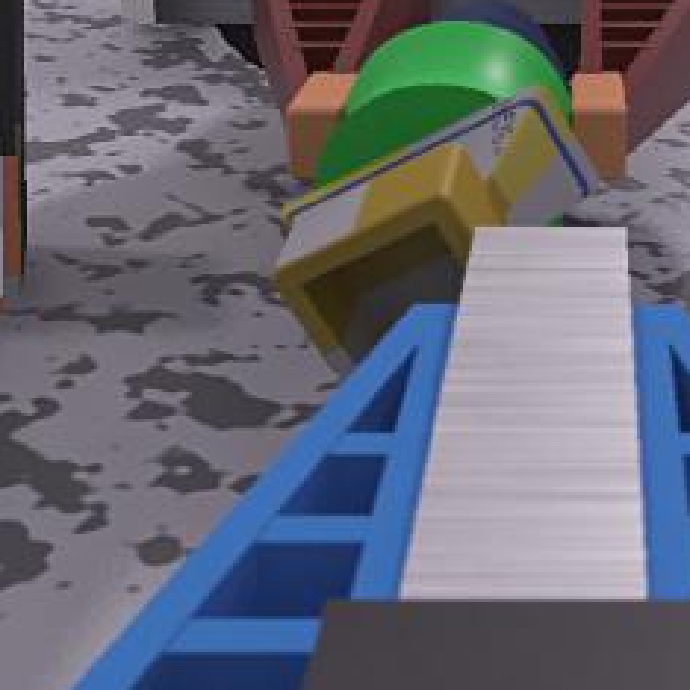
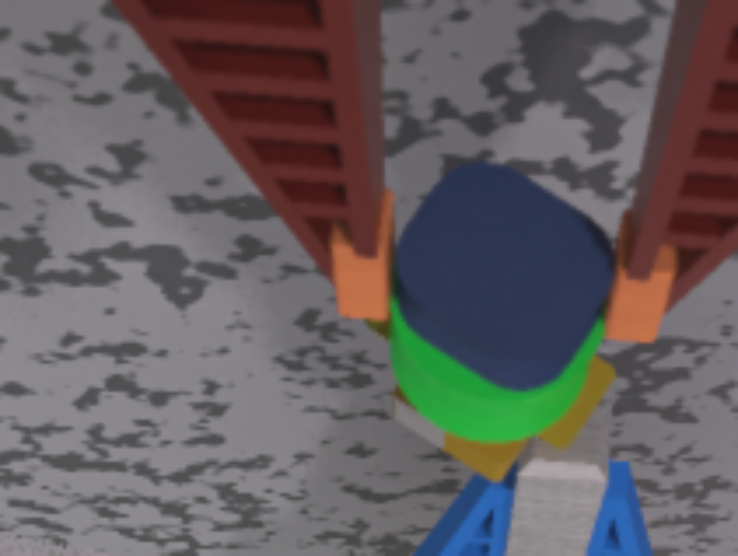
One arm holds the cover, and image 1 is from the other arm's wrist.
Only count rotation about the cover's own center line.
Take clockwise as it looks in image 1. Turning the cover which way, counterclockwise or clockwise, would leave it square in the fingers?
Clockwise
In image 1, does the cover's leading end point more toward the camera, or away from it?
Toward
